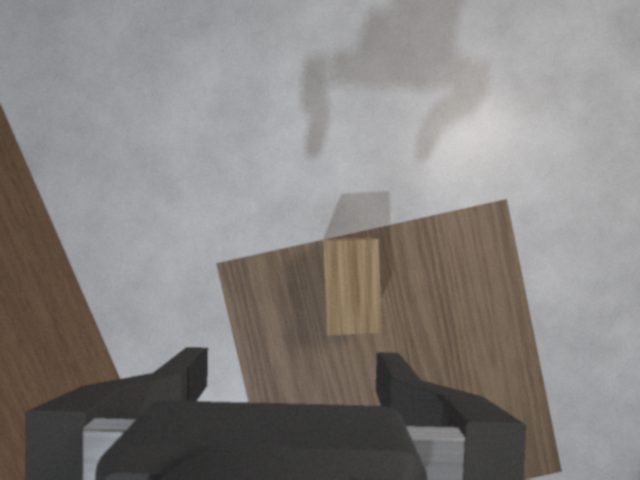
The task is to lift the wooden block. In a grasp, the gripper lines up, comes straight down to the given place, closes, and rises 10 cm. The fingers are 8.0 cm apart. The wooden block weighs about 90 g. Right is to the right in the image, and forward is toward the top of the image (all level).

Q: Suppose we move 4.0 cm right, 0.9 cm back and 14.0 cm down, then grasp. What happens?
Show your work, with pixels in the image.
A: Open fingertips: [303, 313] and [394, 316]
Their height above the table: 1.4 cm
Way in: clear.
The fingers overlap it by 3.3 cm from their tips.
Width at the pads: 4.3 cm
Once gripped, the pads press on it head-on.
Weight: about 90 g
Center of mass: [350, 282], 3.2 cm horizontally from the middle of where it's gripped
The pads can hold that.
Answer: It's held firmly, and lifts cleanly.
